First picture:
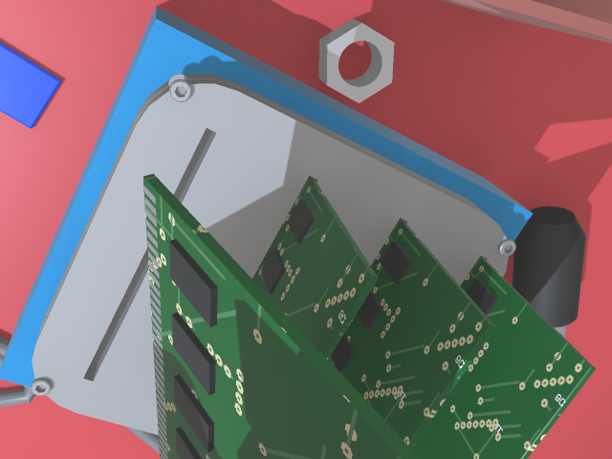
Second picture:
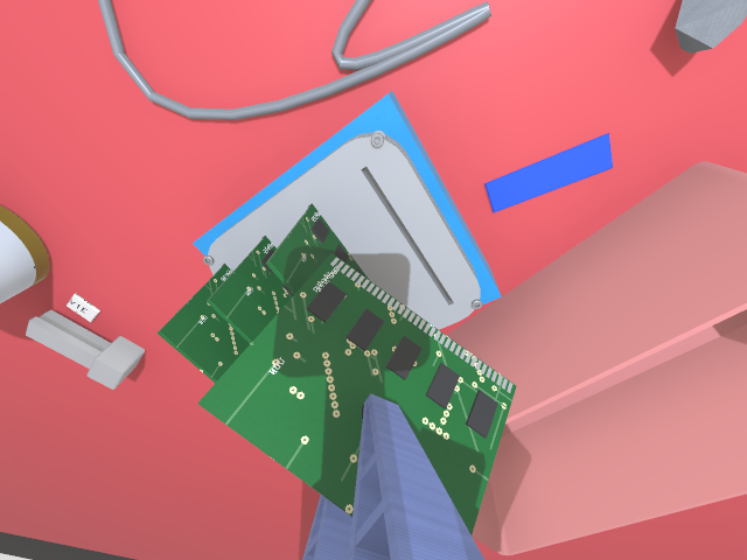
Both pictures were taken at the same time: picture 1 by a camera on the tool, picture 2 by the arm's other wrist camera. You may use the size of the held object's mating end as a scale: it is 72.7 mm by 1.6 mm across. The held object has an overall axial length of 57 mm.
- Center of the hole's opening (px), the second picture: [411, 242]
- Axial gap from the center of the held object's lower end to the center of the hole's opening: 46.3 mm
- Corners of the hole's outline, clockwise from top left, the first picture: [205, 130], [215, 134], [93, 379], [84, 376]
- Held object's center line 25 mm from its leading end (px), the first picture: [230, 452]
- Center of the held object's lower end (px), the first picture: [157, 348]
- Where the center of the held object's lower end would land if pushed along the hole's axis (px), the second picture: [420, 255]
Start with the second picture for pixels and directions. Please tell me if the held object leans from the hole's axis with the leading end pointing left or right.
Right
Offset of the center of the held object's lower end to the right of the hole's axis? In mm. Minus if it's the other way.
3.4
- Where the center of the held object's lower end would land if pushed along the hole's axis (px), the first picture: [157, 239]
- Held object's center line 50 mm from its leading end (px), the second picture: [339, 469]
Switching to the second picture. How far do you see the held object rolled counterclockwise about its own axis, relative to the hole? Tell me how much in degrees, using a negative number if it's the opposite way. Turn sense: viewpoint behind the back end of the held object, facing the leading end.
28.8
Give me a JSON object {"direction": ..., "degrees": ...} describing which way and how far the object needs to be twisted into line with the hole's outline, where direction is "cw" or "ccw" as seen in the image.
{"direction": "cw", "degrees": 28.8}
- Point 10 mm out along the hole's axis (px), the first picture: [145, 282]
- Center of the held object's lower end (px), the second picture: [422, 319]
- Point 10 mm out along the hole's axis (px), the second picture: [411, 253]
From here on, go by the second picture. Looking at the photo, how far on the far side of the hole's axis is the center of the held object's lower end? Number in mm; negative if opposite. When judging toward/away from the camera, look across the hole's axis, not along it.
6.1
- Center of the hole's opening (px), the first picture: [145, 263]
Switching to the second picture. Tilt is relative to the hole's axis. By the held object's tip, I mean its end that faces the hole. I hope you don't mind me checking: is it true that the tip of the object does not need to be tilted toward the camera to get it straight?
Yes
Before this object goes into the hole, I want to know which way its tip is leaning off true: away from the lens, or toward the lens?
Toward the lens
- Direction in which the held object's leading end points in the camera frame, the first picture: [-0.59, -0.53, 0.61]
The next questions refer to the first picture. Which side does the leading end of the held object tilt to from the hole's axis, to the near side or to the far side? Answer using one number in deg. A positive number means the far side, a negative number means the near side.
-11.6
